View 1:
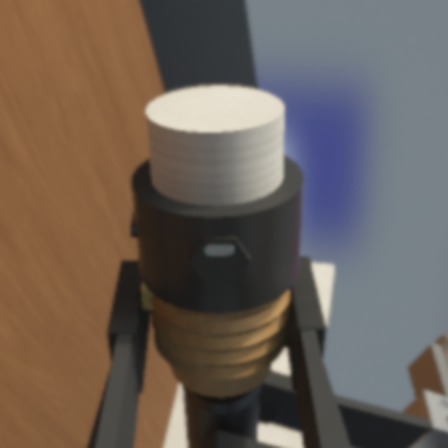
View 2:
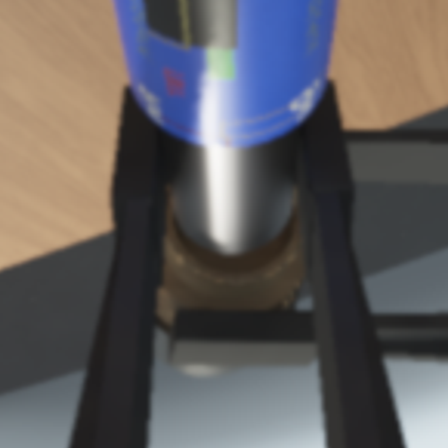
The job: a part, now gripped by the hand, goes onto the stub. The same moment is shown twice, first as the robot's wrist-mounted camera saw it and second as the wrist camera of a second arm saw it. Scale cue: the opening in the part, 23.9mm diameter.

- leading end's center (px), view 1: (221, 361)
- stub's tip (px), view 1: (221, 377)
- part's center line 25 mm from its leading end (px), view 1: (219, 284)
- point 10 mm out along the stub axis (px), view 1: (221, 353)
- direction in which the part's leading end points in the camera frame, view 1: [0.06, 0.82, 0.57]
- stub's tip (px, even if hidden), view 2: (232, 200)
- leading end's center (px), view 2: (234, 215)
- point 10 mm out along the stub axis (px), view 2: (232, 220)
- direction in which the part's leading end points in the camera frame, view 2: [0.05, -0.47, -0.88]
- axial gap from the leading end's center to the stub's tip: 7.3 mm
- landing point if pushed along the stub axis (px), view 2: (234, 200)
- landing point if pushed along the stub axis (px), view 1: (221, 378)

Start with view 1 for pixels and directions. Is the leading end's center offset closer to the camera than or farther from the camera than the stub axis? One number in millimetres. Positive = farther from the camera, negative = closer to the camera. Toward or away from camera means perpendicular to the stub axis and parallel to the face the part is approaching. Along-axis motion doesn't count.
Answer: -0.4

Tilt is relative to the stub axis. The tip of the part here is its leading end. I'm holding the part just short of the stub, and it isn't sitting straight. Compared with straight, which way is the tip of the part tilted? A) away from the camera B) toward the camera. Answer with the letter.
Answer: B
